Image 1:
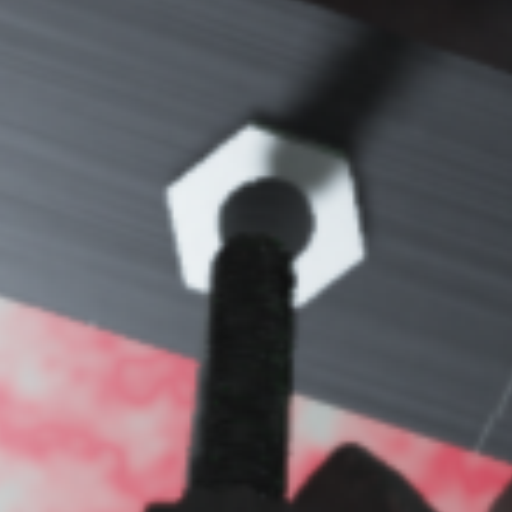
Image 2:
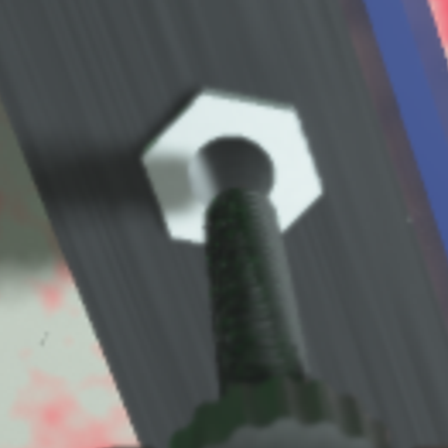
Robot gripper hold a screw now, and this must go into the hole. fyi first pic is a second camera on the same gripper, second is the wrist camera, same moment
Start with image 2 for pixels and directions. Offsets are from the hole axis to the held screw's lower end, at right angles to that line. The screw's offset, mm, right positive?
0.8 mm

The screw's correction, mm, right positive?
-0.8 mm

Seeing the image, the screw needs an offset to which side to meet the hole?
The left

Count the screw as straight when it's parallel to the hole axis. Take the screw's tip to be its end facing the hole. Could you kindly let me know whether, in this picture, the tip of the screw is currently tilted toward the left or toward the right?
The tip is tilted toward the left.

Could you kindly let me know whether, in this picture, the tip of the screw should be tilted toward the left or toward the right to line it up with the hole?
The tip should be tilted toward the right.

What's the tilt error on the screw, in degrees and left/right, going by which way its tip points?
5° left
